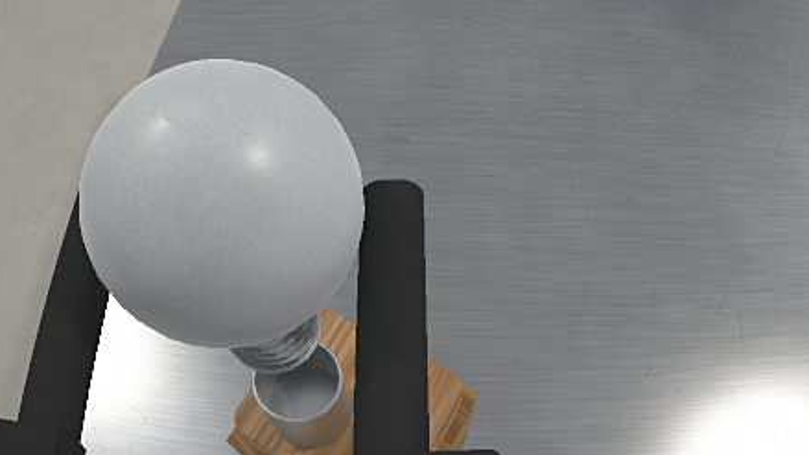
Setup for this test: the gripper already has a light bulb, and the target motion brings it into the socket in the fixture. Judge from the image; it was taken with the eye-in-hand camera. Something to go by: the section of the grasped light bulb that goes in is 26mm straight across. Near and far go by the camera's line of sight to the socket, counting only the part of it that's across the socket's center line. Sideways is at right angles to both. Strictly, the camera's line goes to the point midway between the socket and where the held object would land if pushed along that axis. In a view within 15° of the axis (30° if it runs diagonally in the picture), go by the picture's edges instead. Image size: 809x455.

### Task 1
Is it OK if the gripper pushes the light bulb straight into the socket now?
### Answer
Yes. It's lined up and straight, so guide it straight in.
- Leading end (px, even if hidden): (274,329)
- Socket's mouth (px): (296,378)
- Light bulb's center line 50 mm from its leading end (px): (230,227)
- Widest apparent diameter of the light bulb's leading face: 89 px
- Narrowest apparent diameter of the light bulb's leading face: 80 px
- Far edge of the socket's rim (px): (280,343)
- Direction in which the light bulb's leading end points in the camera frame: [-0.01, 0.63, 0.78]
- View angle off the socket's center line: 22°
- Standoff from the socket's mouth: 38 mm
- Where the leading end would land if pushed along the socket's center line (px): (296,378)
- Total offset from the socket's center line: 0 mm
